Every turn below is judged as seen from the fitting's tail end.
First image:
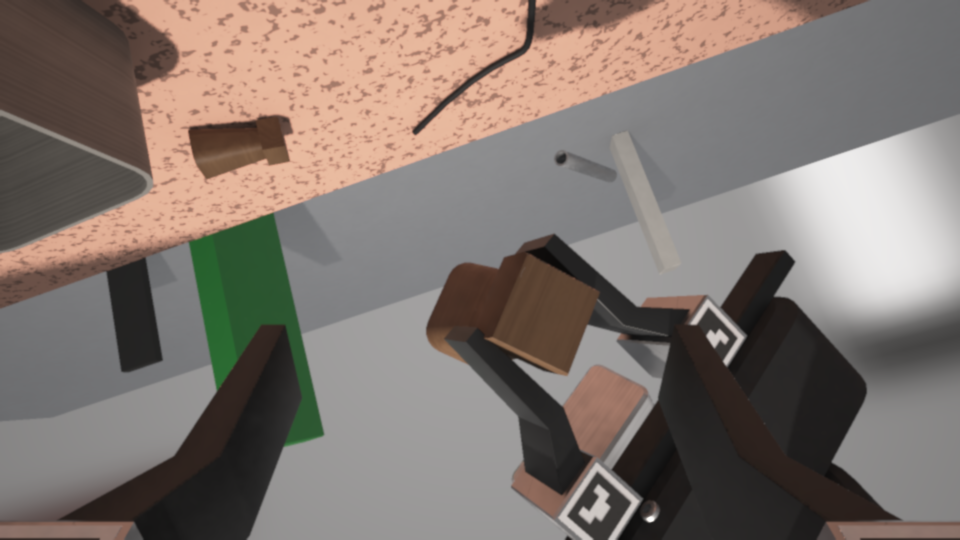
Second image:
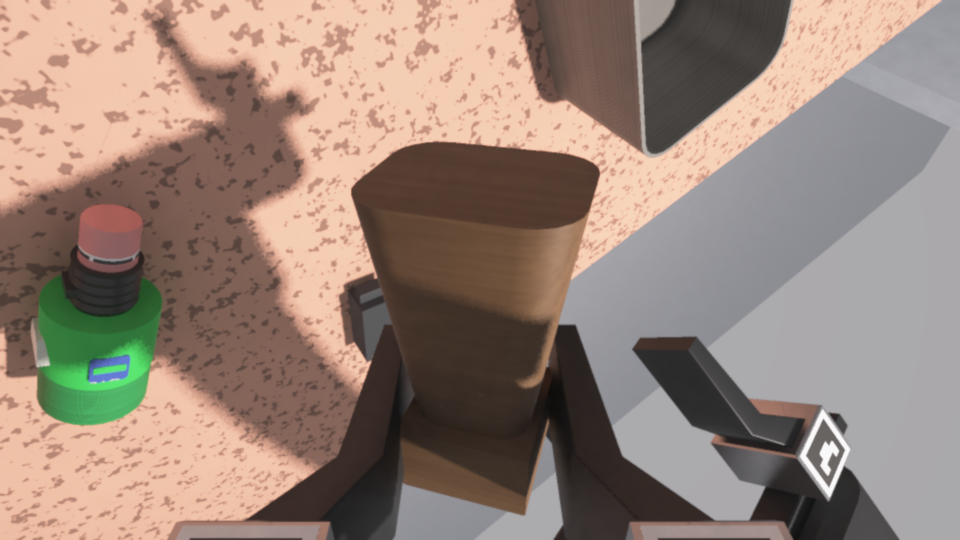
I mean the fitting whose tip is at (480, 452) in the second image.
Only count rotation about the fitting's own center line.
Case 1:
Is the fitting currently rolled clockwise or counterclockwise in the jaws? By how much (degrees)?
Clockwise, 17 degrees

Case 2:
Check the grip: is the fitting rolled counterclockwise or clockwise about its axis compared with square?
Clockwise
